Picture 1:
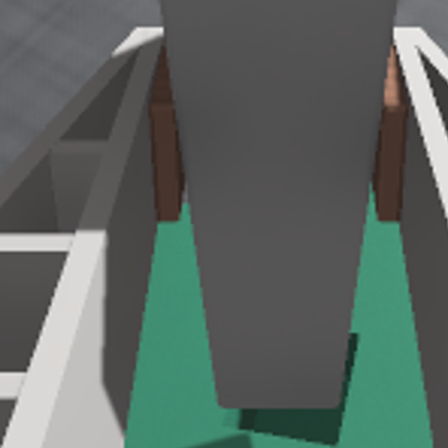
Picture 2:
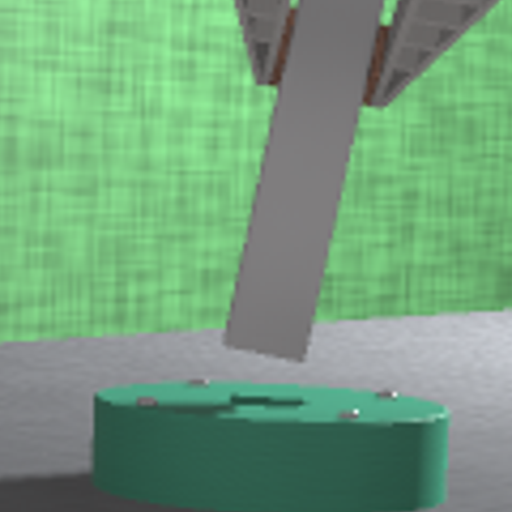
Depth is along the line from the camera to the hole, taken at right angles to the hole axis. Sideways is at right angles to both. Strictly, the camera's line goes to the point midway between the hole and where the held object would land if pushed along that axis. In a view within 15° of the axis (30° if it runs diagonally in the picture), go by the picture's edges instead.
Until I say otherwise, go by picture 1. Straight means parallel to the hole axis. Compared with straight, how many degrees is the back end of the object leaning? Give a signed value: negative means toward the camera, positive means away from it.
-6°

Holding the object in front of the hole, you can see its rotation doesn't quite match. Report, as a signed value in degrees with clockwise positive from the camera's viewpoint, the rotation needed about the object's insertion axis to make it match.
+13 degrees

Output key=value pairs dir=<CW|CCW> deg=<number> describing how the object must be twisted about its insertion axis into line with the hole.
dir=CW deg=13

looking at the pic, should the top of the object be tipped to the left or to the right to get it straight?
left

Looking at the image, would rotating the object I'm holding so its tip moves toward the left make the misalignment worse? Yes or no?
Yes

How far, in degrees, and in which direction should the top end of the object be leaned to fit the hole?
8° to the left
